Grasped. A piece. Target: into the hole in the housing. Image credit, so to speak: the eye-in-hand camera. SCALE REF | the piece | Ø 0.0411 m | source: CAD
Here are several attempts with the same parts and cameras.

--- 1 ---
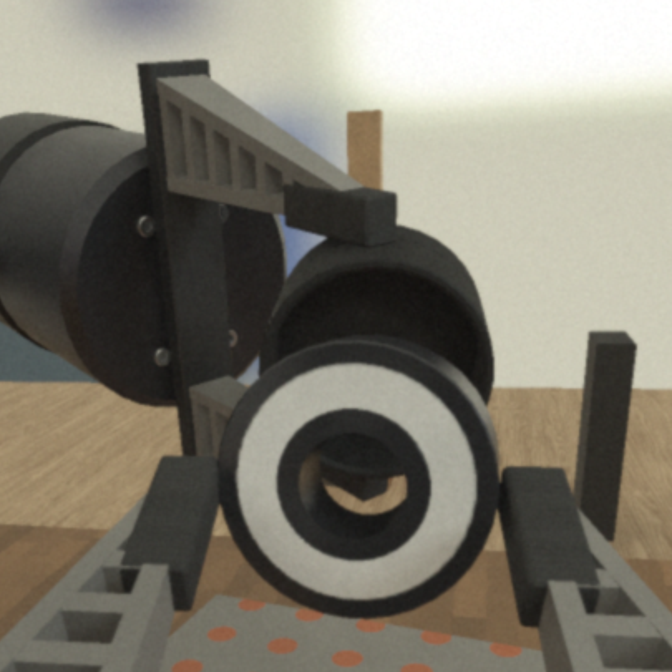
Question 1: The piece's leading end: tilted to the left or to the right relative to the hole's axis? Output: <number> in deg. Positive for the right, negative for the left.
8.3

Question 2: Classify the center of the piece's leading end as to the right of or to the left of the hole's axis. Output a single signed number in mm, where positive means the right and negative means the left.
0

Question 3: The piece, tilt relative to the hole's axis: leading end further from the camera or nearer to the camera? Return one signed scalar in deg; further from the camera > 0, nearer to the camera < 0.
16.8

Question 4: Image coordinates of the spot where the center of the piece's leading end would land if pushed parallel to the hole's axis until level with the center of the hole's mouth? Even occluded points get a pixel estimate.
(373, 378)

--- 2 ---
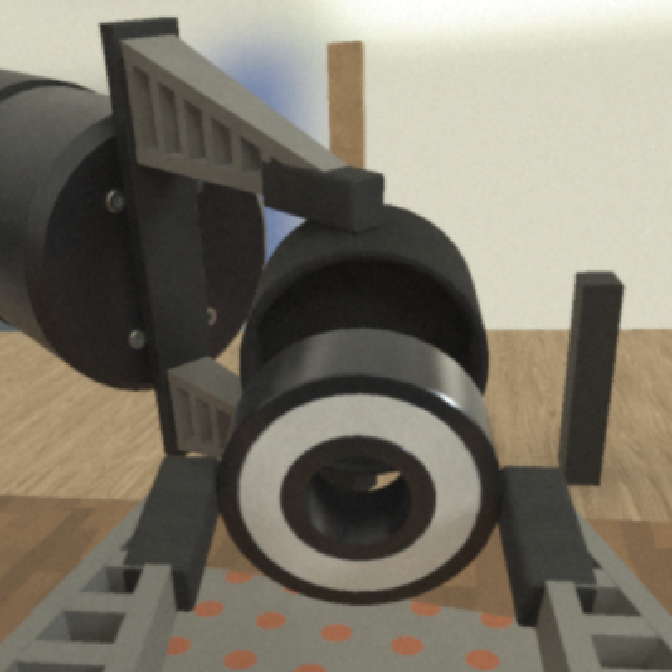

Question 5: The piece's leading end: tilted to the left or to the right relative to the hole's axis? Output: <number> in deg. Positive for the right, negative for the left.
0.0

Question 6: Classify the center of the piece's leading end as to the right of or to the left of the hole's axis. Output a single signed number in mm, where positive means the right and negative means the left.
0

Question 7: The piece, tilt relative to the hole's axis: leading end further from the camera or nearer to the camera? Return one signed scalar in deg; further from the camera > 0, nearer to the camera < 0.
0.0

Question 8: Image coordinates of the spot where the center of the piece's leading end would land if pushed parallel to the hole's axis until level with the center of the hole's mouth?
(362, 373)

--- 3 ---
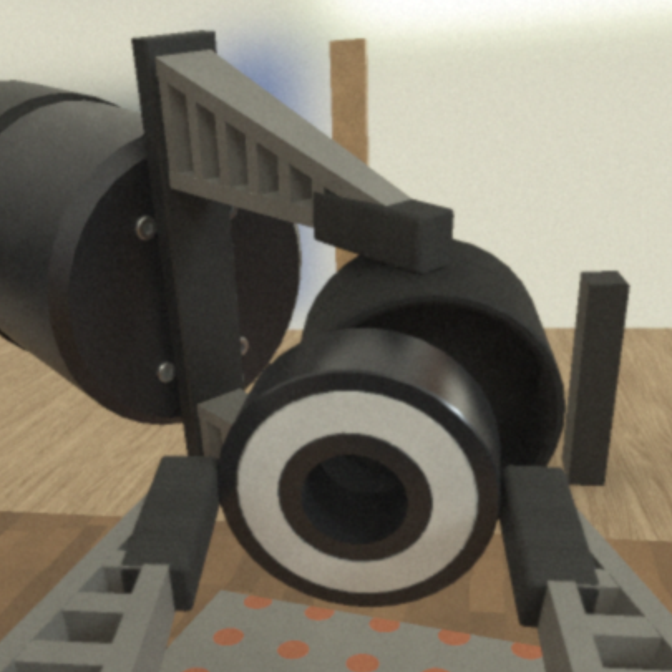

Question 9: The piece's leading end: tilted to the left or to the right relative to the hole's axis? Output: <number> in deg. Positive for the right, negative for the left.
6.3

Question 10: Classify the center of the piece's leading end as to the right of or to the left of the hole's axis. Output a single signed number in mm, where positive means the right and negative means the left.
-10

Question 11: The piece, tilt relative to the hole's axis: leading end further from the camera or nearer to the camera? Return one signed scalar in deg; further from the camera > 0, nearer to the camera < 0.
2.0

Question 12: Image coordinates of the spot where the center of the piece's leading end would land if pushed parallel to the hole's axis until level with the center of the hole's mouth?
(366, 417)

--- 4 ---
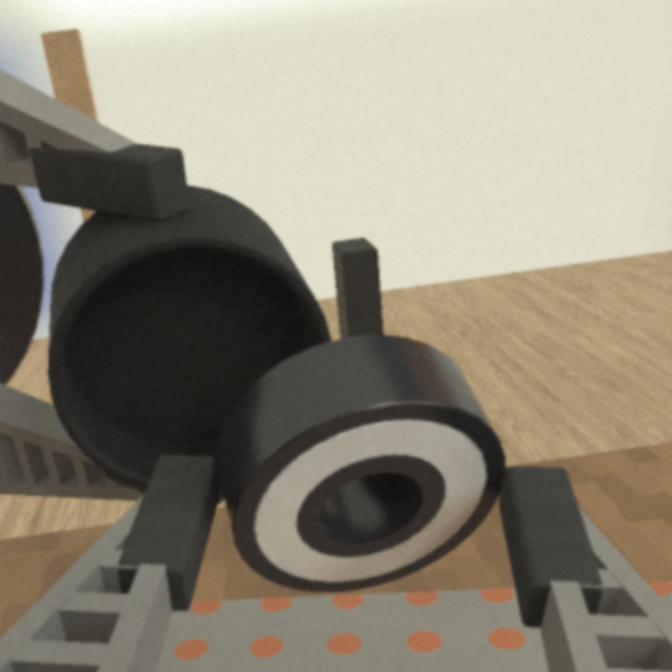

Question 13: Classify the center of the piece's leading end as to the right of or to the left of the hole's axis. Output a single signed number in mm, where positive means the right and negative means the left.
19

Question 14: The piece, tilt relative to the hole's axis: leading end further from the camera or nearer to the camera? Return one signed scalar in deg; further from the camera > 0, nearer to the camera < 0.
-12.0

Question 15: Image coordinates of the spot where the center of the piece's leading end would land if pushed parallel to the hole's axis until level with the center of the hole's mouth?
(323, 396)
